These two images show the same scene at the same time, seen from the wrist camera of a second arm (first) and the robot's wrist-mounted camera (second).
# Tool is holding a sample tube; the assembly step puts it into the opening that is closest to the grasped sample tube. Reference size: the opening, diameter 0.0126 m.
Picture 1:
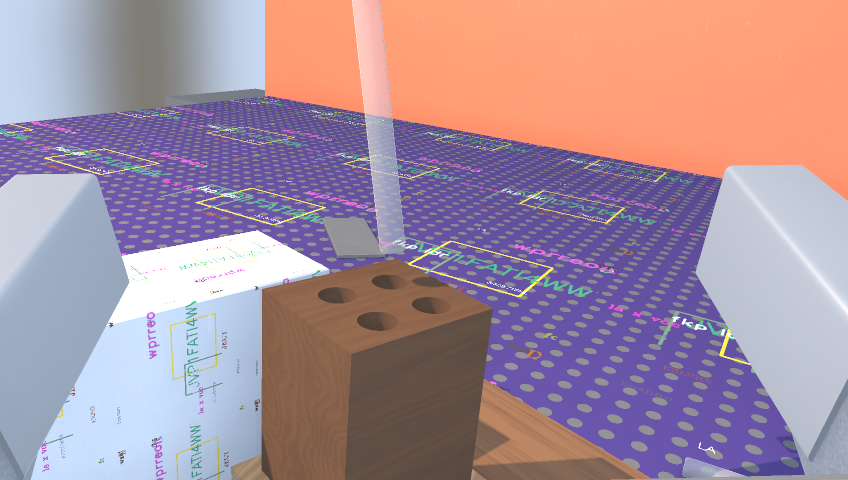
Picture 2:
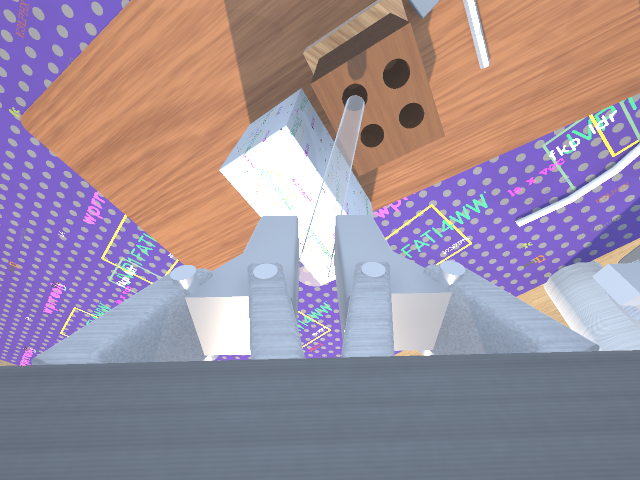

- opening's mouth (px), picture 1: (390, 281)
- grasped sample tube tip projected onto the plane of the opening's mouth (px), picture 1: (390, 281)
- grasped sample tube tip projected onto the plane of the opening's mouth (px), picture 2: (354, 97)
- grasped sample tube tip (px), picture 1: (393, 250)
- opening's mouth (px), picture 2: (354, 97)

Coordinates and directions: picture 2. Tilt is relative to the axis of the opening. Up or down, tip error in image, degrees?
Up 9°

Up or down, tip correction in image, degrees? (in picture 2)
Down 9°
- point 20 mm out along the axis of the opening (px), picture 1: (394, 226)

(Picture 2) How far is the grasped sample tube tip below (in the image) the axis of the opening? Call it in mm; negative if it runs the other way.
-0.2
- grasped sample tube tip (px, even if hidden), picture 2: (355, 103)
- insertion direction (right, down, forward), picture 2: [0.05, -0.64, 0.76]

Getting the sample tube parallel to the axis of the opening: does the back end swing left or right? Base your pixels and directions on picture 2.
right

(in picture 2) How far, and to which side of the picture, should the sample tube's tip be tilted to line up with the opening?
8° to the left
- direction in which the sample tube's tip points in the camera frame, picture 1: [0.09, 0.97, 0.24]
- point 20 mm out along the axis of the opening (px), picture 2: (356, 109)
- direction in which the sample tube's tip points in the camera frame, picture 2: [0.19, -0.74, 0.64]
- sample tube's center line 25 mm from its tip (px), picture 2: (348, 130)
